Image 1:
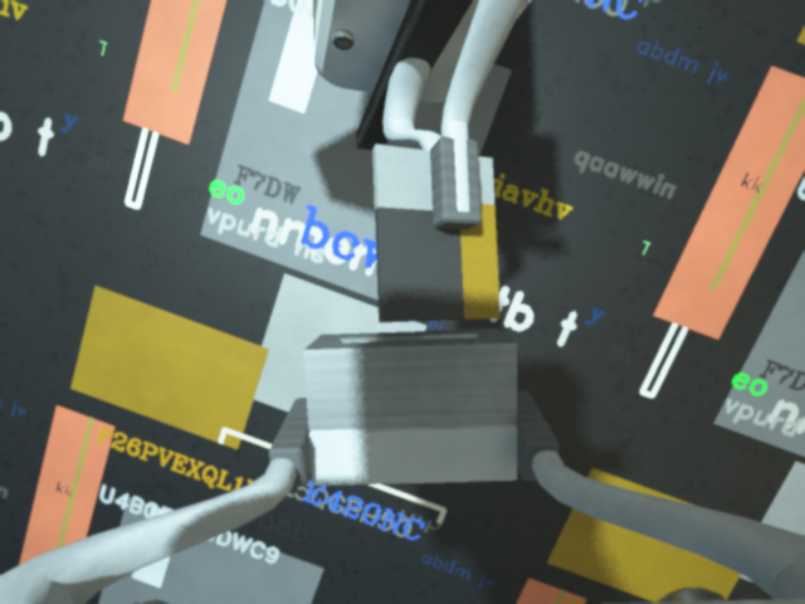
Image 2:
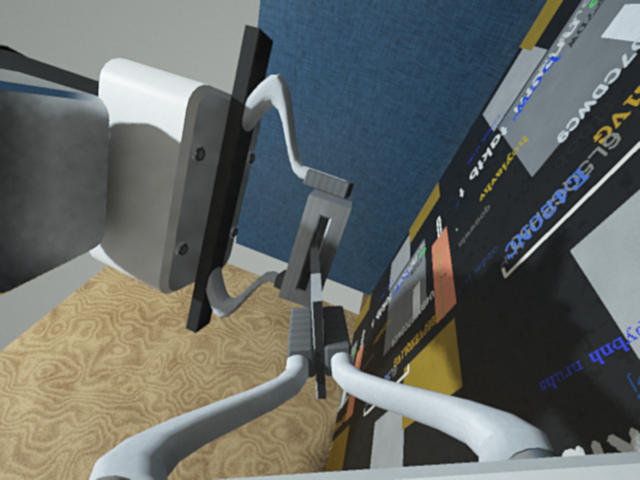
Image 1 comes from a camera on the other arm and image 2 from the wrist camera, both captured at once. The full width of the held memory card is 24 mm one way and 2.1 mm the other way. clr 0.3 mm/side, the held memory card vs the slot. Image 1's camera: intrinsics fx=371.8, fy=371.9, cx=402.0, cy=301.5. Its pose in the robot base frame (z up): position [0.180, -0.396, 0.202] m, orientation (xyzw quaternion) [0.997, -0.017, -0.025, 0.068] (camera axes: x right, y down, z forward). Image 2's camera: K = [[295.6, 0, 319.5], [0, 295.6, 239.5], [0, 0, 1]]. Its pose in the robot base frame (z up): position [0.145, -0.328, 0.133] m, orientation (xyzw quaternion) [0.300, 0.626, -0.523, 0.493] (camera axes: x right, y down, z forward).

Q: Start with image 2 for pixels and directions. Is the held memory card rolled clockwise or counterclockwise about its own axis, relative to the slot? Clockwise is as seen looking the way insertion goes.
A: Counterclockwise
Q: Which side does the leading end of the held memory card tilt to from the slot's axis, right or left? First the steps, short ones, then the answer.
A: Leading end at (315, 280)
30 mm back along its center line: (319, 346)
If it were straight, that would be at (296, 340)
The difference has a component of 23.8 px right
At about 4.89 px/mm, that's 23.8 / 4.89 = 4.9 mm
Its back end leans asin(4.9 / 30) = 9° that way, so its leading end points left
Final answer: Left
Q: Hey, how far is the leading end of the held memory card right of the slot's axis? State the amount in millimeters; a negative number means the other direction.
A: +3.6
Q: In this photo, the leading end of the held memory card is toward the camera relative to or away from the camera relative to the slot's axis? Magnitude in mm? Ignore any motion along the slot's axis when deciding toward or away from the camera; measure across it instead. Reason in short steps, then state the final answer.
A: Image 2: leading end at (315, 280), slot at (312, 255)
Image 1: leading end at (441, 320), slot at (409, 338)
Let g be the gap along the axis, d the offset away from image 2's camera, and s the offset to the right in image 2
s ≈ 3.6 mm
In image 2 it looks 6.4 mm out along the axis: 0.36 g + 0.93 d - 0.05 s = 6.4
In image 1 it looks 3.1 mm out along the axis: 0.98 g - 0.01 d + 0.21 s = 3.1
Solving: g = 2.5 mm, d = 6.1 mm
Final answer: Away, 6.1 mm
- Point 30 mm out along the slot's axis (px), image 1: (403, 165)
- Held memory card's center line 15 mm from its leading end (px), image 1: (438, 241)
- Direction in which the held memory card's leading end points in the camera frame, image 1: [0.04, 1.00, -0.05]
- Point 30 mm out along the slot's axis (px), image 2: (291, 303)
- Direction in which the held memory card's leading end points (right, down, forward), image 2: [-0.04, -0.32, 0.95]
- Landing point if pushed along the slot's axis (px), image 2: (316, 277)
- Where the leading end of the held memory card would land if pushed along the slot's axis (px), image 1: (442, 333)
